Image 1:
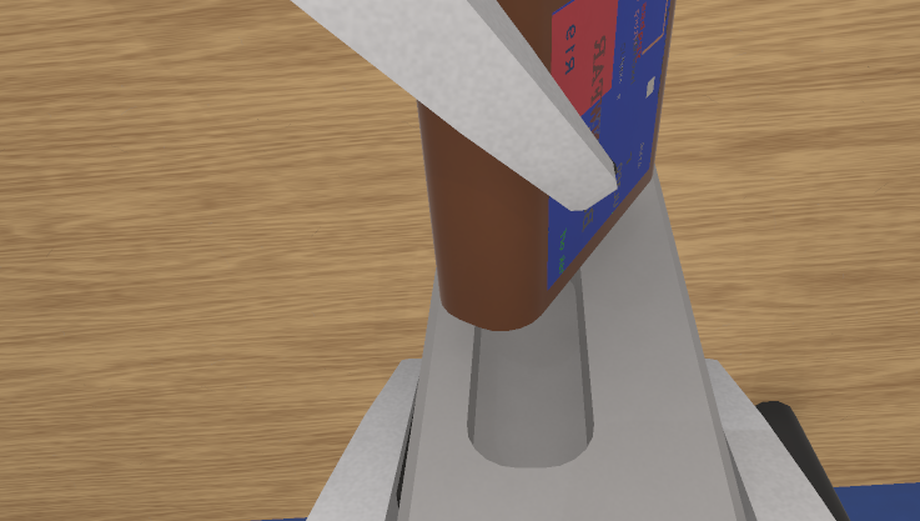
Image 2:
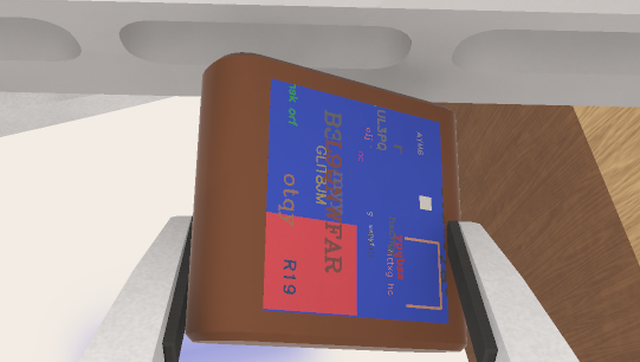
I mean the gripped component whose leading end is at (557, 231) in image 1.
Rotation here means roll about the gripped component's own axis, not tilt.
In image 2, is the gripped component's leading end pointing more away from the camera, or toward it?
away
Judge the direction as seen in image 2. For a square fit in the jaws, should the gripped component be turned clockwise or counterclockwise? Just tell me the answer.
counterclockwise
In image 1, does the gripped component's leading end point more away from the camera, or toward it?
away
